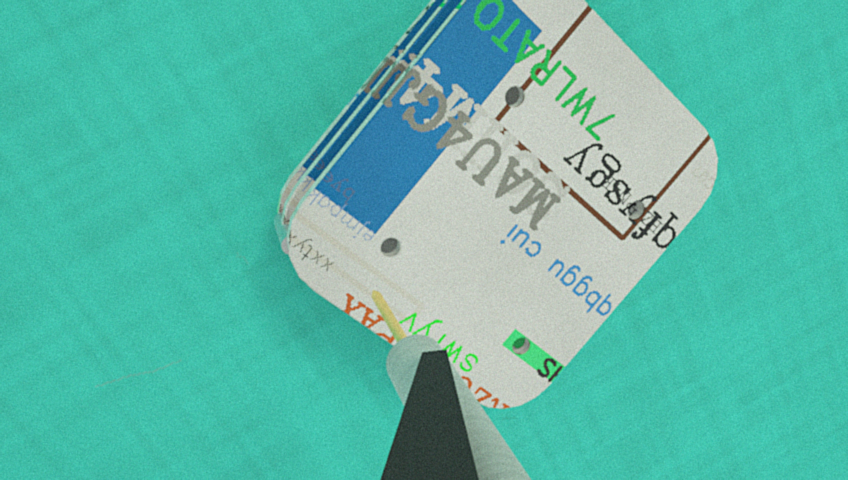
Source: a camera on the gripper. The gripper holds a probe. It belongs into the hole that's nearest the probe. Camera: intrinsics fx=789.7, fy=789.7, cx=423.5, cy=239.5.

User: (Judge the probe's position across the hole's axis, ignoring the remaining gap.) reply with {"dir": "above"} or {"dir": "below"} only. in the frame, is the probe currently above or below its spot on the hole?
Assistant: {"dir": "below"}
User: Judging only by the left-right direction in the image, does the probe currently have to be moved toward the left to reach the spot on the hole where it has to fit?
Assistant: No
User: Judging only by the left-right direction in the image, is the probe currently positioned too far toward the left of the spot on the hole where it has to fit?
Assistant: Yes
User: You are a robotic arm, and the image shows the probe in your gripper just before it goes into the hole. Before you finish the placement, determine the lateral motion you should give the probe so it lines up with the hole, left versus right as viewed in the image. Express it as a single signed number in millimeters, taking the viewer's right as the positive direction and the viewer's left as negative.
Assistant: +7.5 mm
